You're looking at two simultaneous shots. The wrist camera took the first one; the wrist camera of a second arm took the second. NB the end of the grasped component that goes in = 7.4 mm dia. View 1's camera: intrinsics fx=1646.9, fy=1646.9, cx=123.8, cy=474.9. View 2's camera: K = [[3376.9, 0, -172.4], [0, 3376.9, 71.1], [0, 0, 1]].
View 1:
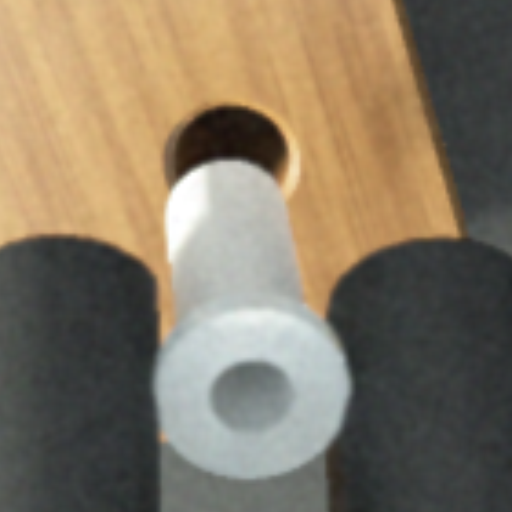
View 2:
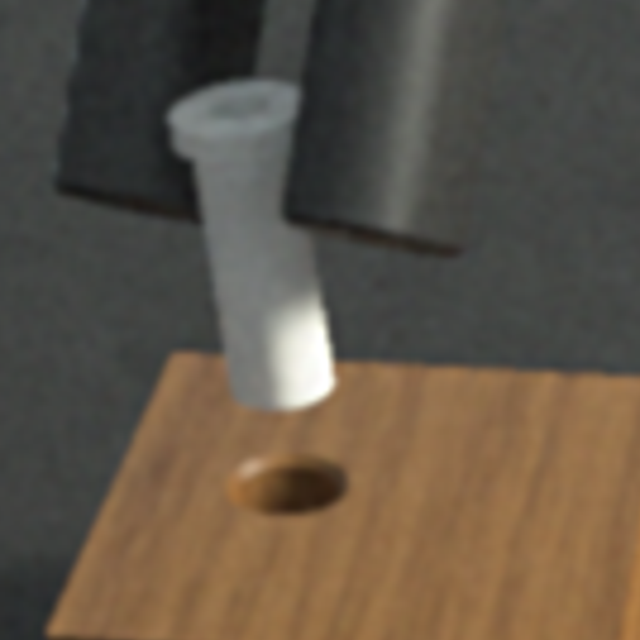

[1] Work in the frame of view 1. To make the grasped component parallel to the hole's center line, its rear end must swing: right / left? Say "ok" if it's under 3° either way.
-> left
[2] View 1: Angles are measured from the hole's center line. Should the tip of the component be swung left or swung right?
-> It should be swung right.
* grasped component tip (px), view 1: (227, 216)
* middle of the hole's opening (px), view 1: (231, 164)
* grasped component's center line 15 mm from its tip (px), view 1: (242, 330)
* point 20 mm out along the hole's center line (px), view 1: (219, 302)
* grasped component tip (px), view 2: (281, 386)
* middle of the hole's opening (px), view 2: (287, 484)
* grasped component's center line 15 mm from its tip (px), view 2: (253, 200)
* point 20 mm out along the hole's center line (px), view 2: (272, 244)
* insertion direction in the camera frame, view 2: [0.11, 0.91, 0.39]
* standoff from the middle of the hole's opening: 8 mm
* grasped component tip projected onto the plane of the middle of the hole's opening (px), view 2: (287, 484)
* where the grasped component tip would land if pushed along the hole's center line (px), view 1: (231, 164)
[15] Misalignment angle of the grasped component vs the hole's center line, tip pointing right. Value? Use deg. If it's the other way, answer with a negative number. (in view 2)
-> 4
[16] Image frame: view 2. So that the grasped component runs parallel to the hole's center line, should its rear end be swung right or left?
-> right
